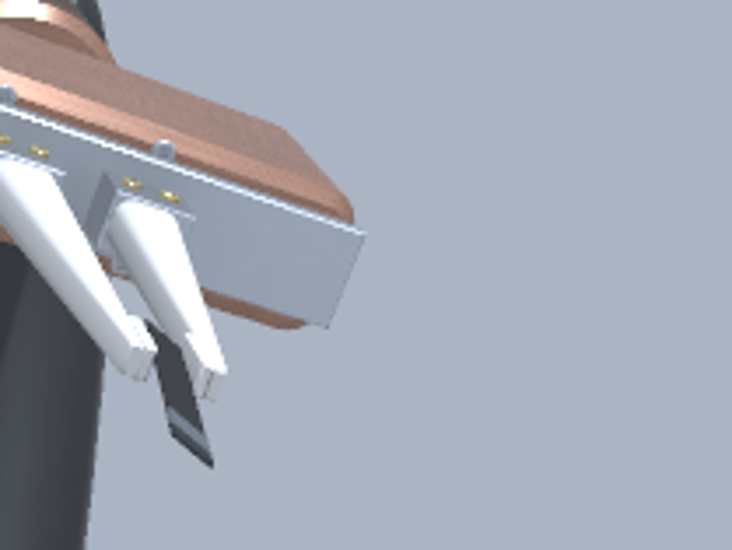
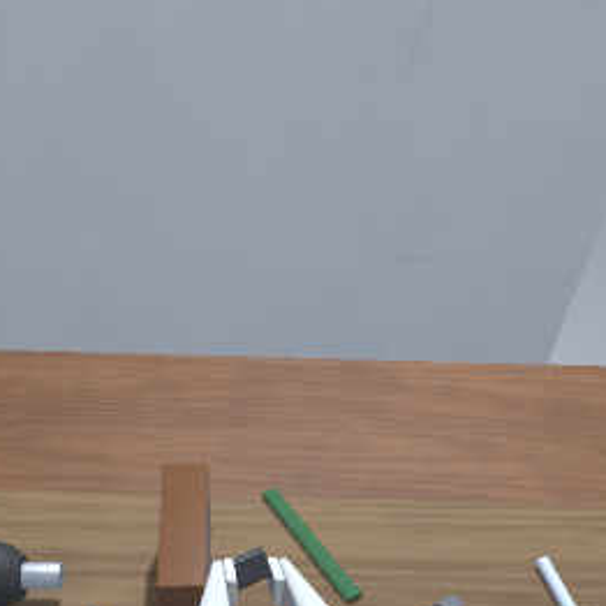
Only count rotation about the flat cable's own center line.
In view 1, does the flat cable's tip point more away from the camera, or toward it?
toward
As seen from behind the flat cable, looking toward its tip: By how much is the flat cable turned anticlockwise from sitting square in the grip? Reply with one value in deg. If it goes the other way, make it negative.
24
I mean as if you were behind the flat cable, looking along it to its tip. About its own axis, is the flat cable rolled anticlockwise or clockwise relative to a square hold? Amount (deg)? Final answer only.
anticlockwise, 24 deg
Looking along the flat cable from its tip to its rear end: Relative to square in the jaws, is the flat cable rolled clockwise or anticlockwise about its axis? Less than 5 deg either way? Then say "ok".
clockwise
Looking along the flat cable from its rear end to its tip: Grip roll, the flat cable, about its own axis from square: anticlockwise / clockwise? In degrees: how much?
anticlockwise, 24 deg
